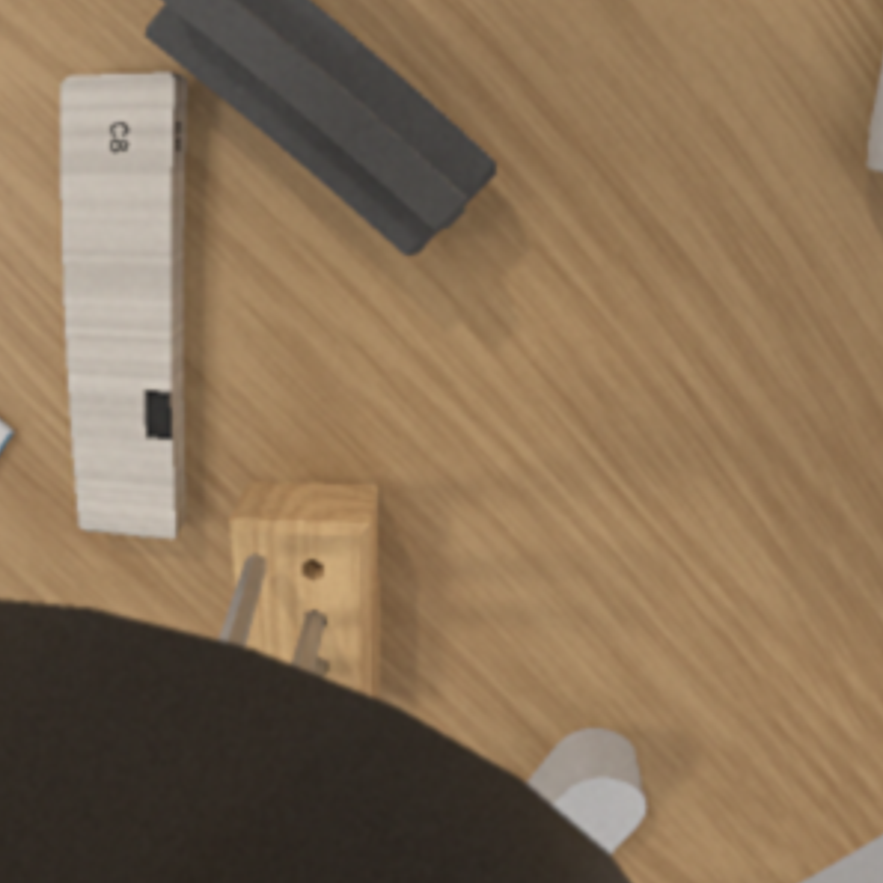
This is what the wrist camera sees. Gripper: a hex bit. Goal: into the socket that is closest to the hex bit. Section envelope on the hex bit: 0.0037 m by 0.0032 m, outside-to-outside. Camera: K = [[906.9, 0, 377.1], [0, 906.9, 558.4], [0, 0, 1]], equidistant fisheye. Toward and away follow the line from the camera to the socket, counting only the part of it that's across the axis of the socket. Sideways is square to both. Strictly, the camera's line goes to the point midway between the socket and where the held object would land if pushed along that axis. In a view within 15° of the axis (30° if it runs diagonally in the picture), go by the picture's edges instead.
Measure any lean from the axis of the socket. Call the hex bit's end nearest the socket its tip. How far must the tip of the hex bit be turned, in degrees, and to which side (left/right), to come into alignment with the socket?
3 degrees, right

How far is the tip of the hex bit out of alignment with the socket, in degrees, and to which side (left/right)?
3 degrees, left

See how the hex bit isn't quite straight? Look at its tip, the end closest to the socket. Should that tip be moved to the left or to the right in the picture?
Right

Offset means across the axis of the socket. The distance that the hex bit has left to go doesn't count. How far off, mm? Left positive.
8.8 mm

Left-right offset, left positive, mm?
8.8 mm

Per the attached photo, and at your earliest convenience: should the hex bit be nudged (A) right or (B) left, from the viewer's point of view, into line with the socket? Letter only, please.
A

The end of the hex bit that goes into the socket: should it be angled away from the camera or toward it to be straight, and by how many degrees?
Toward the camera, 7°

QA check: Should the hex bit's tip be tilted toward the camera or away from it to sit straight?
The tip should be tilted 7° toward the camera.
